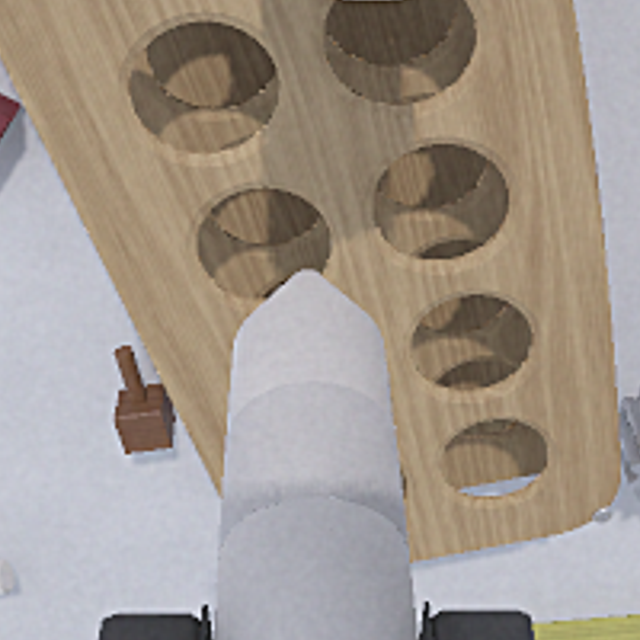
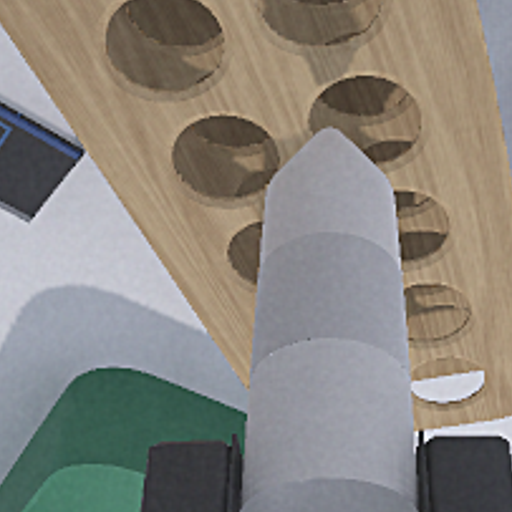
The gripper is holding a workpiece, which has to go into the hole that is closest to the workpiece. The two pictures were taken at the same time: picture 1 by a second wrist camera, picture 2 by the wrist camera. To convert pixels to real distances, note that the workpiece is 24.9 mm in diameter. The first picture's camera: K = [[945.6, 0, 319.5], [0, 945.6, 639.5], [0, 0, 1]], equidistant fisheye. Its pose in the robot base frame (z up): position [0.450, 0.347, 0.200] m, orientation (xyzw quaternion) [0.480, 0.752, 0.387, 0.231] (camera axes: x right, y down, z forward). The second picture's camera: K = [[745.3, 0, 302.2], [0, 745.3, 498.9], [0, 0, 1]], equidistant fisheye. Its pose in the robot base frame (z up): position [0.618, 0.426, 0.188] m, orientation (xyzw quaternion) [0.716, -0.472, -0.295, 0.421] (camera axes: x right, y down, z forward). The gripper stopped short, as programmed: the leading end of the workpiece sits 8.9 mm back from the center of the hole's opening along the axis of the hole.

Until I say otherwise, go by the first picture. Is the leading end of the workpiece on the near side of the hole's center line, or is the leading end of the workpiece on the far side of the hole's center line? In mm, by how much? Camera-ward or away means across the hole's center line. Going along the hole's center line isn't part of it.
Far side, 2.1 mm

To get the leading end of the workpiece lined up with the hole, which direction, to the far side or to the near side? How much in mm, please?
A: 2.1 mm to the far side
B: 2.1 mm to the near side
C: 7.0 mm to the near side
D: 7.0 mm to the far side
B

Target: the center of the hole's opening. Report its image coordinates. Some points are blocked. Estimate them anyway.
(264, 250)

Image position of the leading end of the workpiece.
(307, 284)

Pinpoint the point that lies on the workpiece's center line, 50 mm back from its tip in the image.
(311, 471)

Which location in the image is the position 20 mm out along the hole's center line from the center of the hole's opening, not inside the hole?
(261, 307)

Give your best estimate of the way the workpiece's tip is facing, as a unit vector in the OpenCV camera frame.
[-0.02, -0.80, 0.59]

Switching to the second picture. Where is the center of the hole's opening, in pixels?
(365, 125)

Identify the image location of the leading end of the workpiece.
(329, 139)

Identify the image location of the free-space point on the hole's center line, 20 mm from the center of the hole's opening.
(368, 177)

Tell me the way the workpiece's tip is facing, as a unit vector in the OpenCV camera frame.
[0.02, -0.88, 0.47]

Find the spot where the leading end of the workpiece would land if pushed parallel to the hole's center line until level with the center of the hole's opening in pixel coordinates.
(329, 117)

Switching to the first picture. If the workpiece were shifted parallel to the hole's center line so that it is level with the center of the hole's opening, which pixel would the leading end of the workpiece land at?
(306, 259)

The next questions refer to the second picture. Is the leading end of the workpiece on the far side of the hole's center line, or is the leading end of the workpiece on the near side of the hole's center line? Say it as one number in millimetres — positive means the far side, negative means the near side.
-2.5

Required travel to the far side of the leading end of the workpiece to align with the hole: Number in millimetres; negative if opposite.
2.5

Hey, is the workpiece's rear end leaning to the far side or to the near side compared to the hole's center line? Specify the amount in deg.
0°
